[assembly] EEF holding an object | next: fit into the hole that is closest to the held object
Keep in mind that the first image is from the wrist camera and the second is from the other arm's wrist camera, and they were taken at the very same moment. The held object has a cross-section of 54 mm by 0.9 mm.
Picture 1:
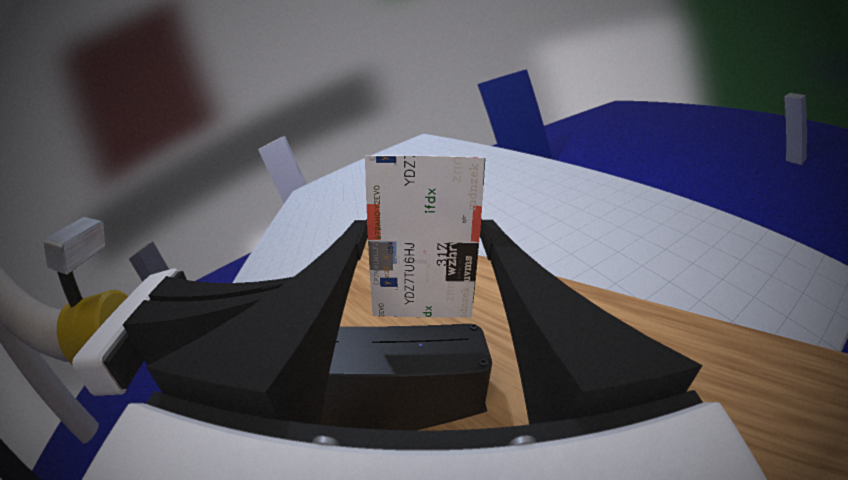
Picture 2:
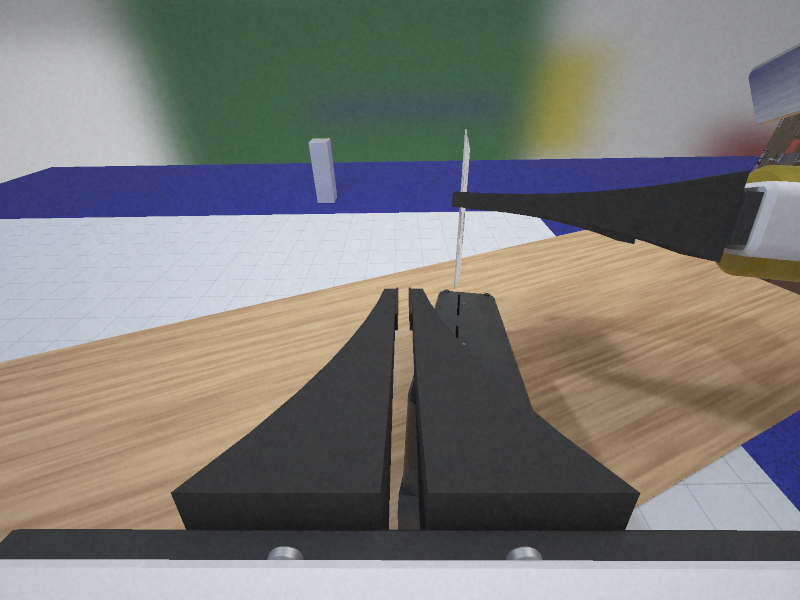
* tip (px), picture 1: (422, 317)
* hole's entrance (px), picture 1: (420, 341)
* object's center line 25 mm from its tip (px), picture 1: (423, 277)
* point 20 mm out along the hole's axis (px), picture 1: (420, 312)
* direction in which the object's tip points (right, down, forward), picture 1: [-0.01, 0.93, 0.38]
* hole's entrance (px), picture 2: (458, 303)
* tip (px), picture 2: (457, 280)
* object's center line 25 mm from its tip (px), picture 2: (460, 242)
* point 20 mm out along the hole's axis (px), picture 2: (461, 274)
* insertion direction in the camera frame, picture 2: [-0.05, 0.96, 0.27]
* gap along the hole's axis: 15.4 mm
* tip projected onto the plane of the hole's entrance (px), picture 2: (455, 303)
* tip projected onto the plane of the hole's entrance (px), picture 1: (422, 338)
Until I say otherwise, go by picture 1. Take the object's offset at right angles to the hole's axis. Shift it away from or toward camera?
Toward
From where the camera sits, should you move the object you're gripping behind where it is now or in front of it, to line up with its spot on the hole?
In front
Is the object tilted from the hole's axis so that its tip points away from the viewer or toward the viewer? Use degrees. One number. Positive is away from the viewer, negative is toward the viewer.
-1.2
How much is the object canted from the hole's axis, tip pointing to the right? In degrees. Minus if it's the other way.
-1.3
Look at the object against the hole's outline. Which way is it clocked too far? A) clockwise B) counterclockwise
A
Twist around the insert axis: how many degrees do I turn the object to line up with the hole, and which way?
2.7°, counterclockwise
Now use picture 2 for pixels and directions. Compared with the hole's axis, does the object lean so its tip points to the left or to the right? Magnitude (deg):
1.1 degrees right
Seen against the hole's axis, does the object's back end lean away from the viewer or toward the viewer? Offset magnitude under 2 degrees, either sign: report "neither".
neither
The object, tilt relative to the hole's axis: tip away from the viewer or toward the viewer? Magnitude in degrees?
1.3 degrees toward
